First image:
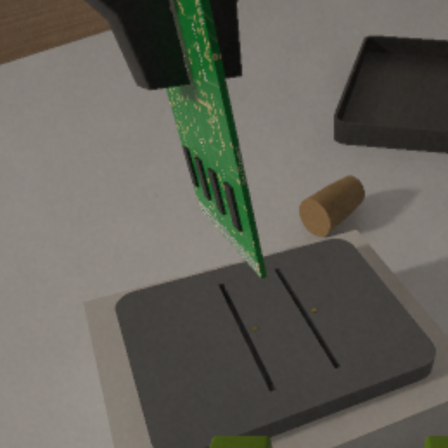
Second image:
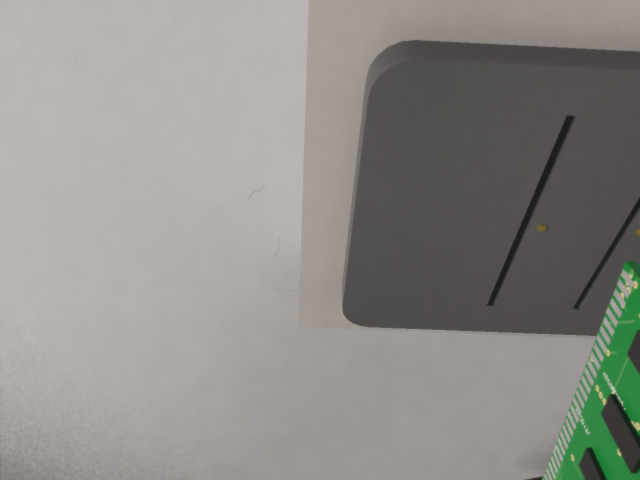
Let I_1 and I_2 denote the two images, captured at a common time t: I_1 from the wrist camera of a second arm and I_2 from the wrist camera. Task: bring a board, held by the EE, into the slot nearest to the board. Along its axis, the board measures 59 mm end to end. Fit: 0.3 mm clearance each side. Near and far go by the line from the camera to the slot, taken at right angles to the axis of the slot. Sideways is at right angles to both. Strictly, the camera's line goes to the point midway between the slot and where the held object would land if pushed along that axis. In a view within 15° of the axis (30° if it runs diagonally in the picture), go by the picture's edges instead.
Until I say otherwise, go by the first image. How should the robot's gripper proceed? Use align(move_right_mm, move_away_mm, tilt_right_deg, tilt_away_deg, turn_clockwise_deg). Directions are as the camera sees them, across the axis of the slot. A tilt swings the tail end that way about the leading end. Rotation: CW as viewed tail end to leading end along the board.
align(-1.4, 2.8, 2, -11, 3)
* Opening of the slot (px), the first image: (244,332)
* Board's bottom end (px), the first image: (228,238)
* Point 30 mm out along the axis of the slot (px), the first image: (229,264)
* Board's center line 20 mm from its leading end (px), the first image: (210,167)
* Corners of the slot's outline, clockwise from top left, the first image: (218,285), (223,283), (276,388), (269,391)
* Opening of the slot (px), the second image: (524,226)
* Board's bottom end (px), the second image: (579,389)
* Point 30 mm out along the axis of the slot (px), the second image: (562,330)
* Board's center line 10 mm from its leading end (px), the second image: (602,435)
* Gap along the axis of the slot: 41.3 mm
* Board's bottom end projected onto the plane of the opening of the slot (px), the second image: (524,235)
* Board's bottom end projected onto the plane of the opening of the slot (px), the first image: (249,336)
